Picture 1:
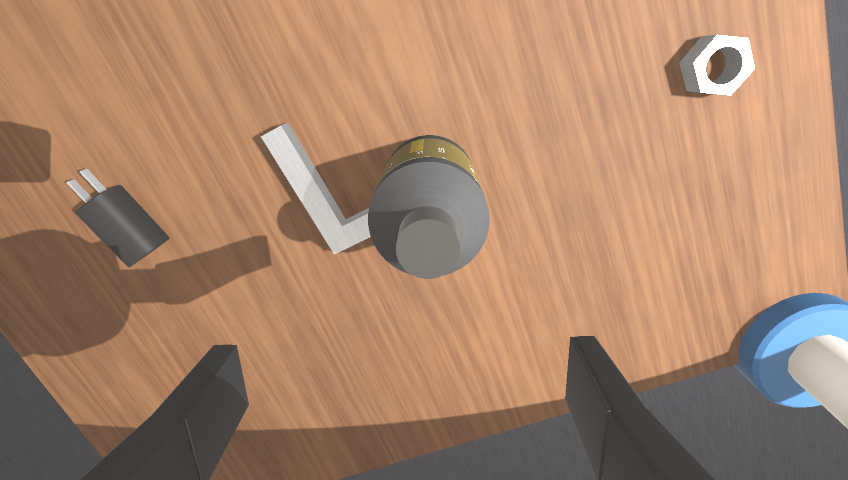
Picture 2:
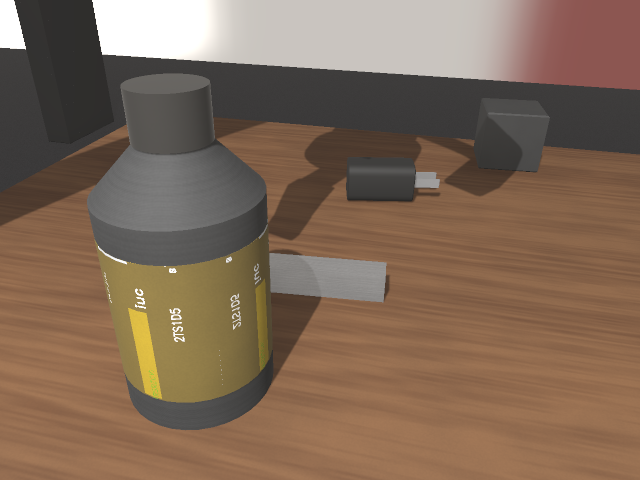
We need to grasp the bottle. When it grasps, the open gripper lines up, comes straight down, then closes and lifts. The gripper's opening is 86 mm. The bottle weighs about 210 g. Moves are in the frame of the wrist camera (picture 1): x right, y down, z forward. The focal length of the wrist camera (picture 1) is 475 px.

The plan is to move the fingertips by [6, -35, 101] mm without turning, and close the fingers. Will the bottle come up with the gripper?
Yes.
